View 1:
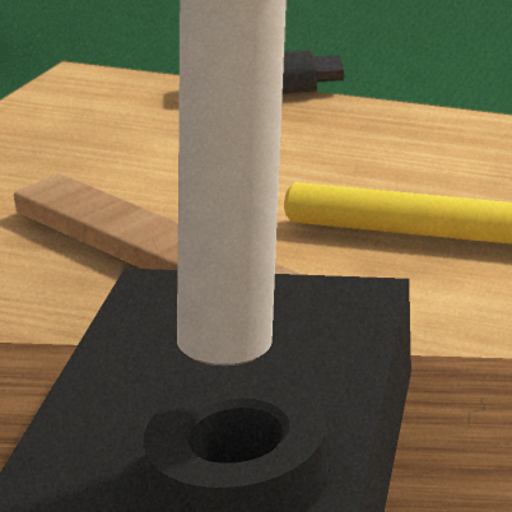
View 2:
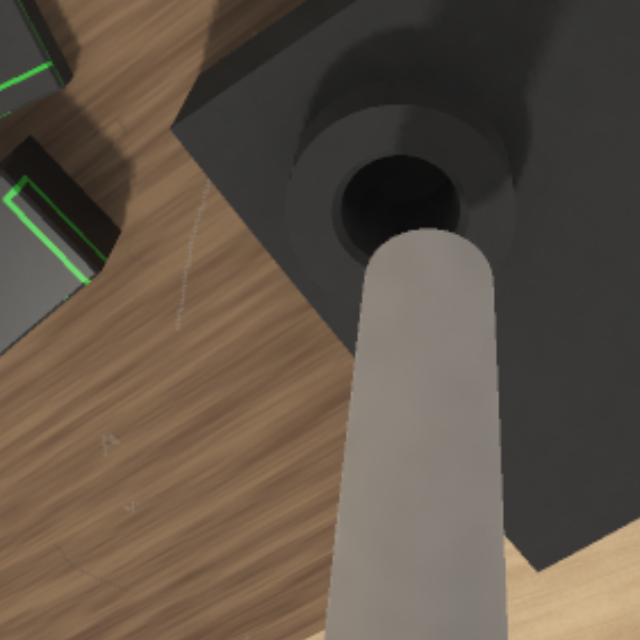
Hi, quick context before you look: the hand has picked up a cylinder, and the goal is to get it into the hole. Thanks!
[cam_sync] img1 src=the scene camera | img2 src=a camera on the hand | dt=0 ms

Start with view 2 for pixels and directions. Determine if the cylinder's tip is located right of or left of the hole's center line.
right

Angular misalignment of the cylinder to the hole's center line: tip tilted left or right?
right

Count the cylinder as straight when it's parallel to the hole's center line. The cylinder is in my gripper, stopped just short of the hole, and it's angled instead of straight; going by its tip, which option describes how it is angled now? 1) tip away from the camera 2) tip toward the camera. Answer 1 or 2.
2

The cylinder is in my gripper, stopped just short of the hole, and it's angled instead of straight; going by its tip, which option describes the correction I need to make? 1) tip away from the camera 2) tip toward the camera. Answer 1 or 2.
1

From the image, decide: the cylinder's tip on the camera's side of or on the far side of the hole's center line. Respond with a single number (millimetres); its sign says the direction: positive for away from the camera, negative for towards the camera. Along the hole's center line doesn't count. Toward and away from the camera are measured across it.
2.2

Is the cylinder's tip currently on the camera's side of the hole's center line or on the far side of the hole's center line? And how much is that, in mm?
far side, 2.2 mm
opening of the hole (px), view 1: (235, 429)
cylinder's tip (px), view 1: (224, 344)
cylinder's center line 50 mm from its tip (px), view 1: (232, 46)
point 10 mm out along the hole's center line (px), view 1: (230, 378)
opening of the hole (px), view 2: (400, 214)
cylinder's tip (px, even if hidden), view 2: (429, 279)
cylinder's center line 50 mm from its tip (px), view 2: (417, 600)
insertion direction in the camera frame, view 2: [-0.03, -0.36, 0.93]
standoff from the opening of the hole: 13.9 mm
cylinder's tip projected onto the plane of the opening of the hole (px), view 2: (427, 230)
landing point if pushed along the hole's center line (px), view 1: (231, 415)

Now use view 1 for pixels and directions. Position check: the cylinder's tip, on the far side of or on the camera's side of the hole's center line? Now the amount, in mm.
far side, 4.1 mm
